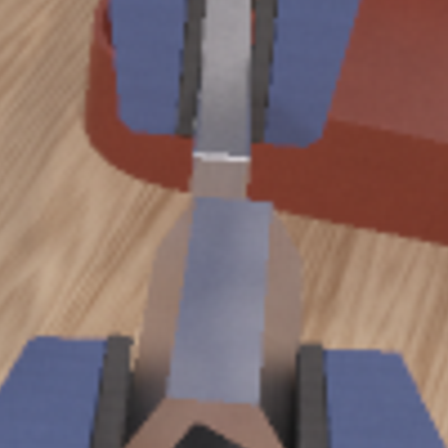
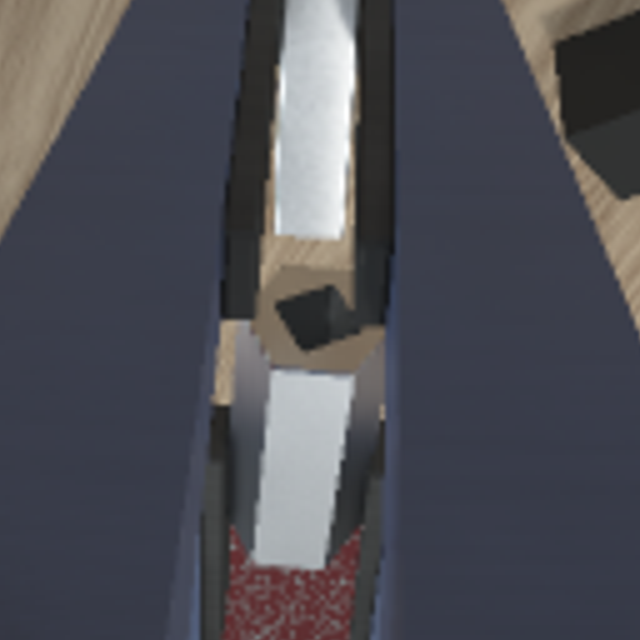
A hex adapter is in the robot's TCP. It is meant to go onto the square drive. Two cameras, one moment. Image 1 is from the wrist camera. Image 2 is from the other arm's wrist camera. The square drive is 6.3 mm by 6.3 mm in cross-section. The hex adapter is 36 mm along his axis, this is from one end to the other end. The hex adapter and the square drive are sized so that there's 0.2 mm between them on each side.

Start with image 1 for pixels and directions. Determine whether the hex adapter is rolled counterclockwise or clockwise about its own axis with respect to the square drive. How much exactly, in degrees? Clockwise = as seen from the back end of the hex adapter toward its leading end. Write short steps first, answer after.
Across its leading end, its midline runs from (175, 221) to (282, 286)
Matched to the square drive, that would run from (165, 247) to (293, 260)
So it's rolled about 28° clockwise
Answer: 28 degrees clockwise
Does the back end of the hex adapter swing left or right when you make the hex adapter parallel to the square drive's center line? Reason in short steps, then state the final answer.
Leading end at (229, 254)
30 mm back along its center line: (211, 422)
If it were straight, that would be at (224, 421)
The difference has a component of 12.3 px left
At about 11.23 px/mm, that's 12.3 / 11.23 = 1.1 mm
Its back end leans asin(1.1 / 30) = 2° that way, so its leading end points right
Answer: right
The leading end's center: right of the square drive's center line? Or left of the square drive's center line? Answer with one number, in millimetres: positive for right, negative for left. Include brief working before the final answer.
Leading end at (229, 254), square drive at (219, 181)
Gap along the axis ≈ 15.4 mm
Pushed straight on, it lands at (231, 186)
Its miss has a component of 11.8 px right
Scale that way ≈ 8.85 px/mm
Offset = 11.8 / 8.85 = 1.3 mm
Answer: 1.3
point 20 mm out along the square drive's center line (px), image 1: (215, 271)
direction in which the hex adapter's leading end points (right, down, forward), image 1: [0.10, -0.47, 0.88]
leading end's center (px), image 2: (318, 317)
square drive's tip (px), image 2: (309, 213)
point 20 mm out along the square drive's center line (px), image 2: (302, 349)
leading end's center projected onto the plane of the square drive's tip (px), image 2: (325, 210)
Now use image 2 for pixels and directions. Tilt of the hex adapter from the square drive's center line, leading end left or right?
right
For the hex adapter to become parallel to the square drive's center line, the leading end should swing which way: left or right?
left
